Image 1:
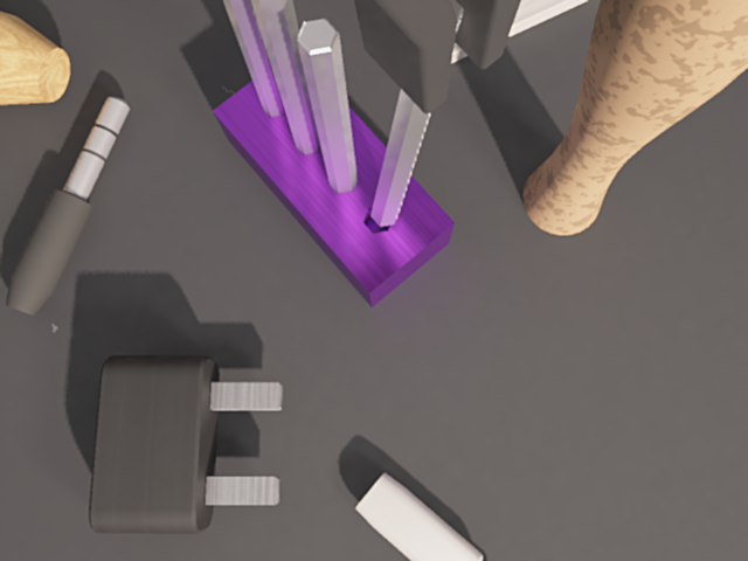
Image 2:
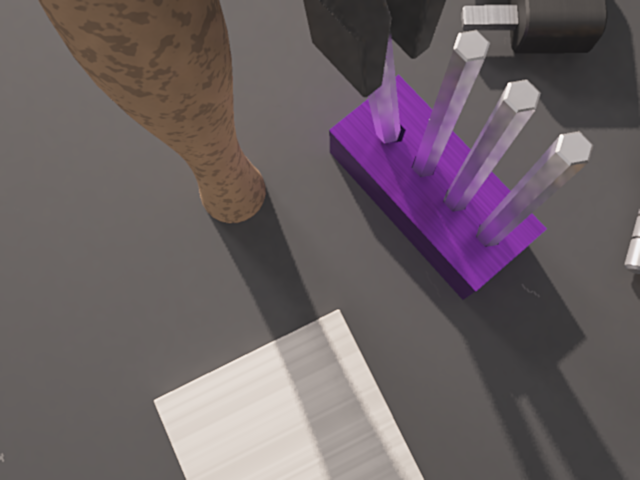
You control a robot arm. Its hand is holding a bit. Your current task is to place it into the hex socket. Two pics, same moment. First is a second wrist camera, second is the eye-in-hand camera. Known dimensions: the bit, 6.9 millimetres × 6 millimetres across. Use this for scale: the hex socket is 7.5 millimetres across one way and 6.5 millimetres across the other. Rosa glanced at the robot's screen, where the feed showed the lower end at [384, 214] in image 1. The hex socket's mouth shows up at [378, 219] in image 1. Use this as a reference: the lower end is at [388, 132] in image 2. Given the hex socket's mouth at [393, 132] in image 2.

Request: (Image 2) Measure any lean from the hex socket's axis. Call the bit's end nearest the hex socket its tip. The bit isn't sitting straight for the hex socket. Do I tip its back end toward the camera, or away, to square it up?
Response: Away

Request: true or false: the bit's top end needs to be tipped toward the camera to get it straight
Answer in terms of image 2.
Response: false

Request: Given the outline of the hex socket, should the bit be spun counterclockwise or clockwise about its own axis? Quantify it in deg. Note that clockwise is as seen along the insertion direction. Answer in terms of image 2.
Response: 0 deg

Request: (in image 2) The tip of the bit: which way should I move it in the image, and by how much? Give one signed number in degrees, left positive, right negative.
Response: 6°

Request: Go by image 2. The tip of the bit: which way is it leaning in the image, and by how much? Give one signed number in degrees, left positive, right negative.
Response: -6°

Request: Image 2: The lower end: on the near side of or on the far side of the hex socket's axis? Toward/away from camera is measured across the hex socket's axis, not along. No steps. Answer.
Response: near side

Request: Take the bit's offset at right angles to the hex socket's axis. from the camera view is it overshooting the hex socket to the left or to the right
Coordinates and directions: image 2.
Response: to the left

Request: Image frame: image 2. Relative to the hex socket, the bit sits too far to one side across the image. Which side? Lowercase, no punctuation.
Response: left

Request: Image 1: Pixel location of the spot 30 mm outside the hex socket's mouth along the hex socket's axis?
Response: [375, 175]

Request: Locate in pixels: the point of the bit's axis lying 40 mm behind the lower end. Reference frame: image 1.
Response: [408, 129]

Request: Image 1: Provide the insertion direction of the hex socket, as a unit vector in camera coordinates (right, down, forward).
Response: [0.02, 0.23, 0.97]

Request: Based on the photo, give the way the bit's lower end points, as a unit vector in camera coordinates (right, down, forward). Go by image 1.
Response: [-0.10, 0.33, 0.94]

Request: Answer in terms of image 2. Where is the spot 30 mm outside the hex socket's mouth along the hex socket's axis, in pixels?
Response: [403, 85]

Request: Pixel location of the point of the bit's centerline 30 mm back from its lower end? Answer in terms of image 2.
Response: [382, 98]

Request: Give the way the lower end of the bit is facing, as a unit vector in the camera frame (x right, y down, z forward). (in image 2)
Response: [0.15, 0.12, 0.98]

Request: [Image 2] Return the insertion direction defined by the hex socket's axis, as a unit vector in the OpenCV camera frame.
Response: [0.02, 0.23, 0.97]

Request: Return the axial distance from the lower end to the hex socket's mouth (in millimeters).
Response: 1.6 mm

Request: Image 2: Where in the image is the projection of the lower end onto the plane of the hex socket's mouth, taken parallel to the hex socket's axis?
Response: [387, 134]

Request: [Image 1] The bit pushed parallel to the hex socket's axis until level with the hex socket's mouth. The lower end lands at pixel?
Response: [384, 216]

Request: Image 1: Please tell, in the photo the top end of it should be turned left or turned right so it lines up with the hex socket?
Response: left

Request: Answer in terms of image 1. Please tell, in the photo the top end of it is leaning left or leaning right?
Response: right
